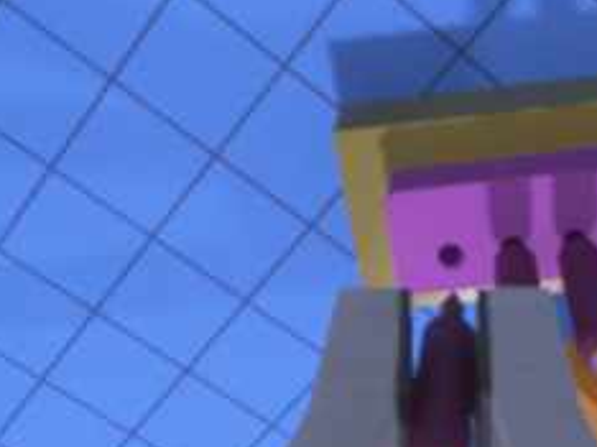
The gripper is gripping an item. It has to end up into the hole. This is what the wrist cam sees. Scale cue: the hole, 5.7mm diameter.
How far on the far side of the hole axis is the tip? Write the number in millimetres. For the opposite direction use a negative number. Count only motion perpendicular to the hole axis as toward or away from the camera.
-9.0

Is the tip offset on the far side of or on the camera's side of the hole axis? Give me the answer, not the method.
camera's side

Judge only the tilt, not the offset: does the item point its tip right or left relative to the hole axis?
right

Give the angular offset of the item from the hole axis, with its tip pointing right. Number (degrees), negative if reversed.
2.5

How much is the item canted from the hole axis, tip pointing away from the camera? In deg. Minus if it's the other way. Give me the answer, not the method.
3.1
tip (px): [453, 291]
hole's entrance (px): [451, 256]
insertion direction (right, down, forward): [0.01, -0.48, 0.88]
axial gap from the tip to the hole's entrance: 32.1 mm
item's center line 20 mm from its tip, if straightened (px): [453, 351]
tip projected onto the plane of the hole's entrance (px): [453, 218]
